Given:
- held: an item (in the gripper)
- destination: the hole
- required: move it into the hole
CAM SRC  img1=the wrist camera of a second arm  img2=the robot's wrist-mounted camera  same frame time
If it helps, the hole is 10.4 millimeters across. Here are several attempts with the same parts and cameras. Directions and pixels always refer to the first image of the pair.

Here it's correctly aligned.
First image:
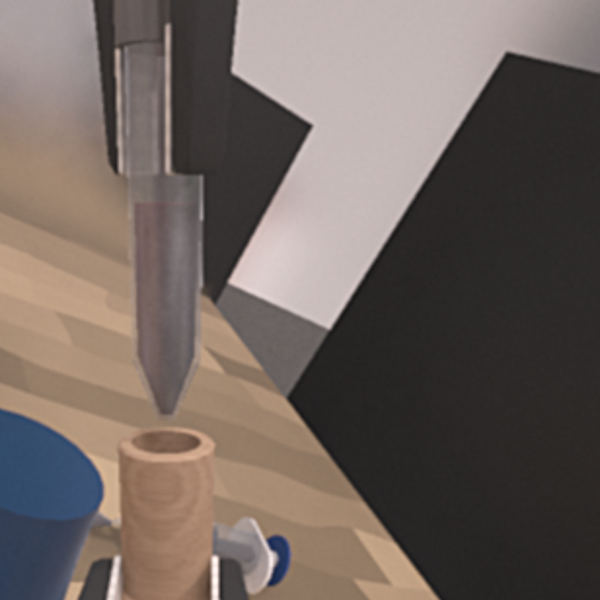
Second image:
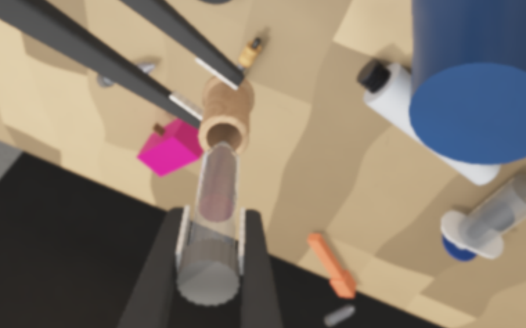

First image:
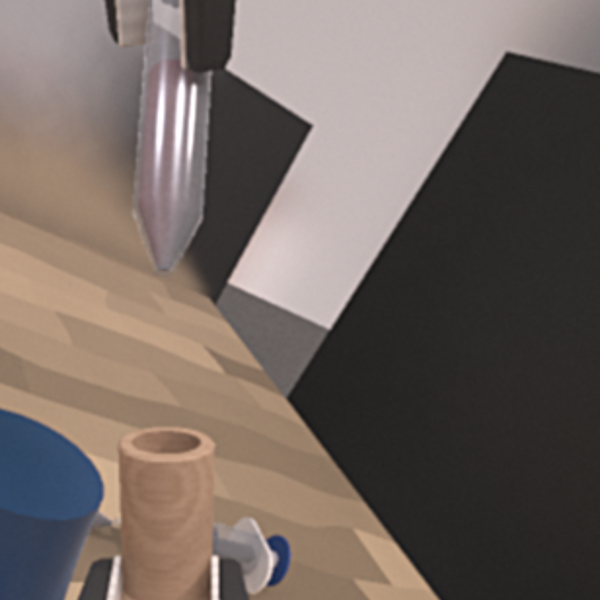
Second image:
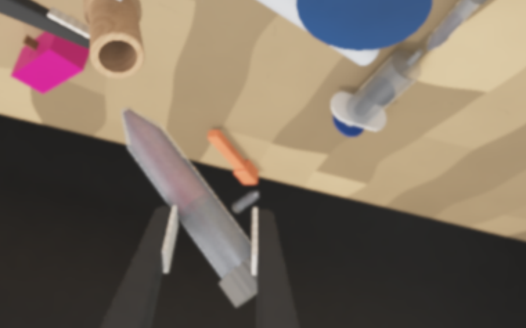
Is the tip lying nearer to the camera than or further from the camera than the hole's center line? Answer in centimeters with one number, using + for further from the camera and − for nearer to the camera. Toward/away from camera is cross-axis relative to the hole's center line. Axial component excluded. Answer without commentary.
0.0

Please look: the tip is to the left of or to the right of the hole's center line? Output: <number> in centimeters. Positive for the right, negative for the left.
0.0
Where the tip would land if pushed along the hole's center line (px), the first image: (164, 441)

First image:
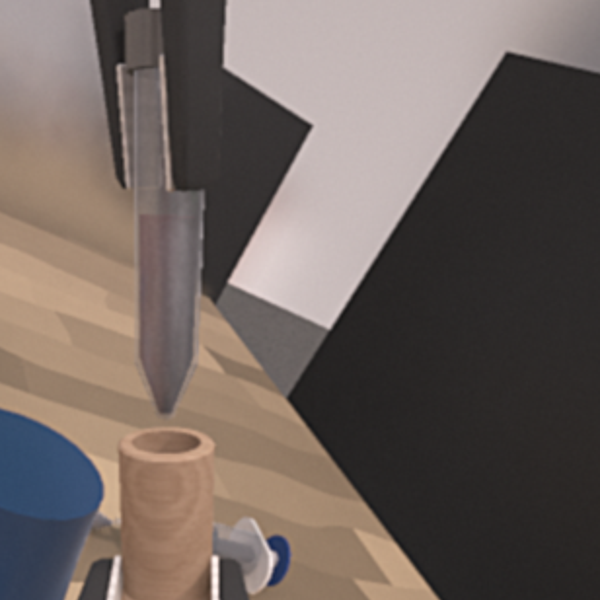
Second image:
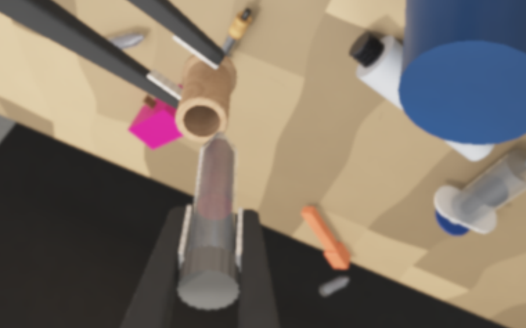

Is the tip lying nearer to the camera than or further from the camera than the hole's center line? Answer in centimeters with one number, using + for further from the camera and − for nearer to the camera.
0.6

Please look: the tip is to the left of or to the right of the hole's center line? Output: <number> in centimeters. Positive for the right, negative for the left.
0.0
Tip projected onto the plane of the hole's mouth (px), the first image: (165, 429)

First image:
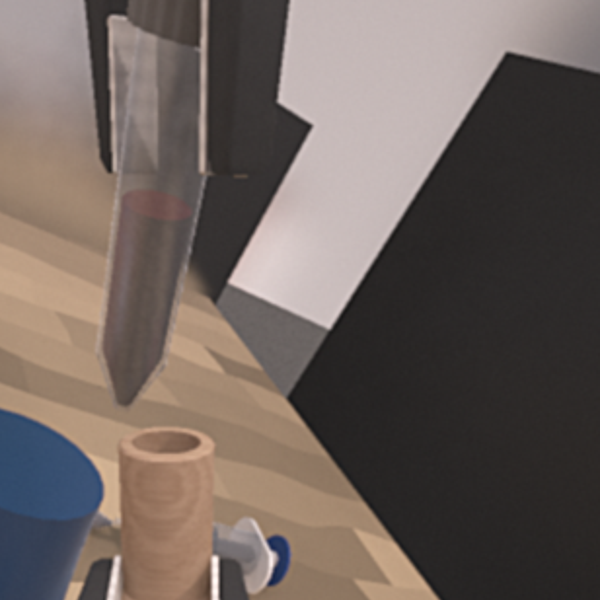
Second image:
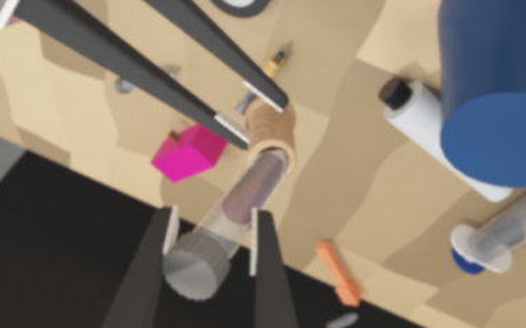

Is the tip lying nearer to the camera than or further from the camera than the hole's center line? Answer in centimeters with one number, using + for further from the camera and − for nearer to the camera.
-0.2

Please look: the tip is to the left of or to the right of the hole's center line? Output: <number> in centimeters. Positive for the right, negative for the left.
-0.6
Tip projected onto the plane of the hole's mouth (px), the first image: (124, 446)

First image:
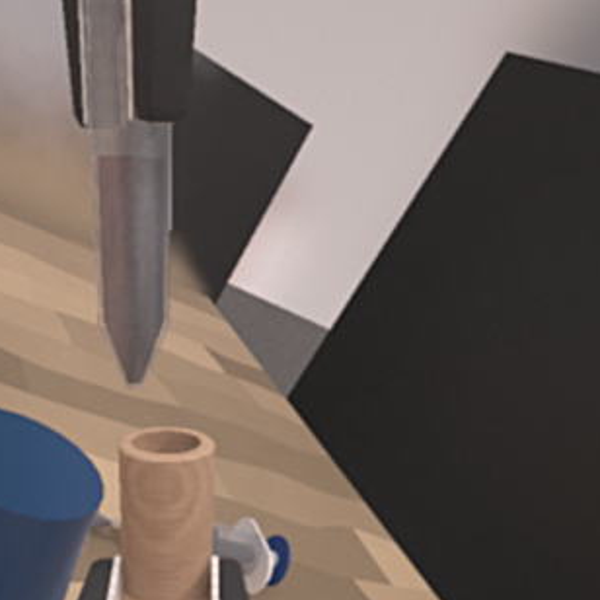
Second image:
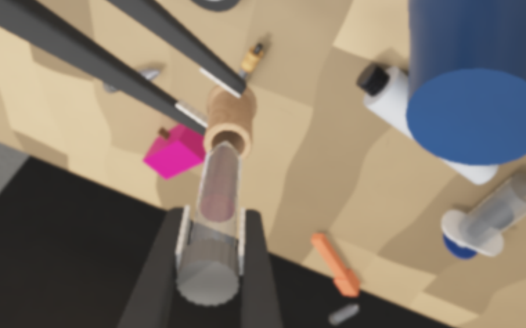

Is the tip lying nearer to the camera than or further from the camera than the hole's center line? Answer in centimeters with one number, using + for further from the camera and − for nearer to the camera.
-0.3

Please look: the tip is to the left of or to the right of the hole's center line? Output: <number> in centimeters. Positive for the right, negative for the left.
-0.4
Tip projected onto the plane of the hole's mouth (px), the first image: (136, 448)
